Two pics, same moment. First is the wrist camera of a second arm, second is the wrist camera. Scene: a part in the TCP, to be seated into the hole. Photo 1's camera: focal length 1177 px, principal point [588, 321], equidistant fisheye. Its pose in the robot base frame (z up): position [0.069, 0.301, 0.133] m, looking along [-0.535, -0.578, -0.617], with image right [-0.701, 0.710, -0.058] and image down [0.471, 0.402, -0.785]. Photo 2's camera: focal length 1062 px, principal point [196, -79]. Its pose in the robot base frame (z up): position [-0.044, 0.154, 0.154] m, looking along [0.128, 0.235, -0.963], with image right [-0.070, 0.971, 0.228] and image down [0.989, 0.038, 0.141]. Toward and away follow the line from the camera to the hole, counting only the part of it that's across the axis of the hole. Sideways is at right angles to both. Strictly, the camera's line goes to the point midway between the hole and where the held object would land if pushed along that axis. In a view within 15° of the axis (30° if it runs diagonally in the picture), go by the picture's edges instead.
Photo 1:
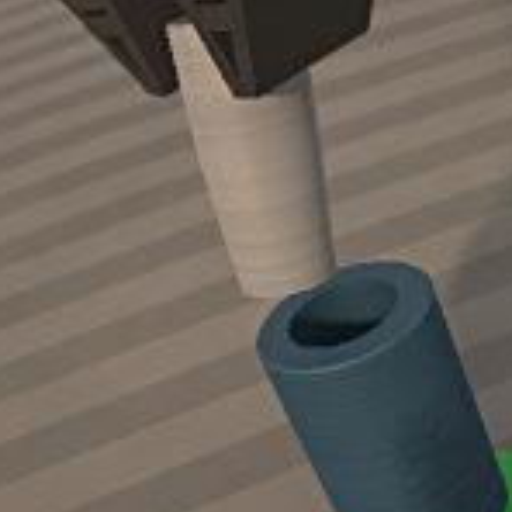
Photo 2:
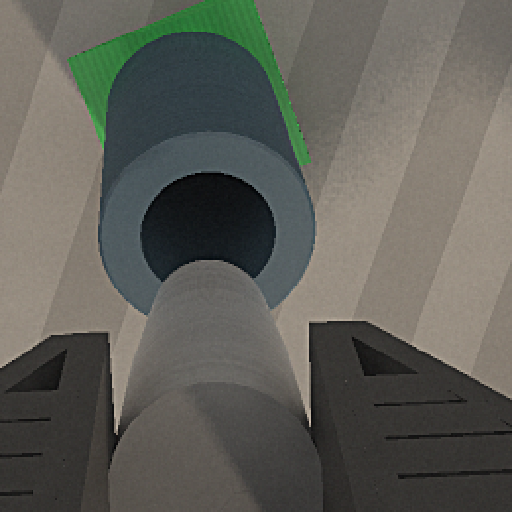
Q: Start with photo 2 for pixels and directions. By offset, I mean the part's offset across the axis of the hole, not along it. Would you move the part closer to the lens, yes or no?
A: Yes
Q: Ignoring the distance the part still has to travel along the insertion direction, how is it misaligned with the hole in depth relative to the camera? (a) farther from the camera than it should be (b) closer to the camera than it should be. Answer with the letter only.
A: a
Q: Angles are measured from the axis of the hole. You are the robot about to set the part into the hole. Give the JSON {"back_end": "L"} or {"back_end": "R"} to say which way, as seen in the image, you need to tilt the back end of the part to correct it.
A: {"back_end": "R"}
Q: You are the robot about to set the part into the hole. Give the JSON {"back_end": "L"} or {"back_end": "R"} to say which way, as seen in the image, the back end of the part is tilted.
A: {"back_end": "L"}
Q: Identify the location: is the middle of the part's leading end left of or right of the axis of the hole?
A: Left
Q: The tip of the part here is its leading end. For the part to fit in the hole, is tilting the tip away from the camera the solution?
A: No
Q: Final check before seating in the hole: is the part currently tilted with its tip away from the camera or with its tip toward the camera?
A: It is tilted with its tip 12° away from the camera.
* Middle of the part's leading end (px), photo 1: [289, 277]
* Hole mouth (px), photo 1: [342, 312]
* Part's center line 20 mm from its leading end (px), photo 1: [256, 129]
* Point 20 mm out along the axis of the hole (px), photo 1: [290, 185]
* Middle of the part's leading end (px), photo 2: [209, 317]
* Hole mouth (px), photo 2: [208, 235]
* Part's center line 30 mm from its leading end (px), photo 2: [214, 455]
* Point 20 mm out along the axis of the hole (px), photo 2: [221, 335]
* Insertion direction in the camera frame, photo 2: [-0.06, -0.21, 0.98]
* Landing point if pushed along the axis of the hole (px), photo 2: [204, 274]
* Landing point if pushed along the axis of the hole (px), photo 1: [313, 332]
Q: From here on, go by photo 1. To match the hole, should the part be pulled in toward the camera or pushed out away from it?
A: Pushed out
